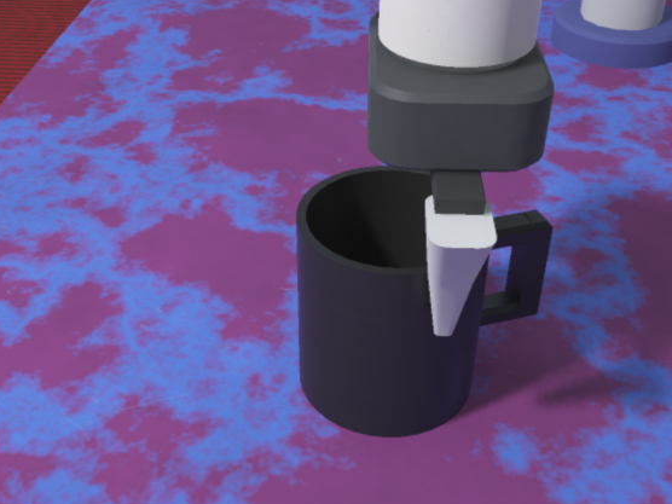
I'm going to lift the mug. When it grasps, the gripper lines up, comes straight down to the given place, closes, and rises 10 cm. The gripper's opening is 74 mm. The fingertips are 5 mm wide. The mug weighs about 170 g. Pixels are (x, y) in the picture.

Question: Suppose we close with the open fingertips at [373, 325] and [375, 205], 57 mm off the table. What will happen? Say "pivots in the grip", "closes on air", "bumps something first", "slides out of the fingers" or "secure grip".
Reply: secure grip
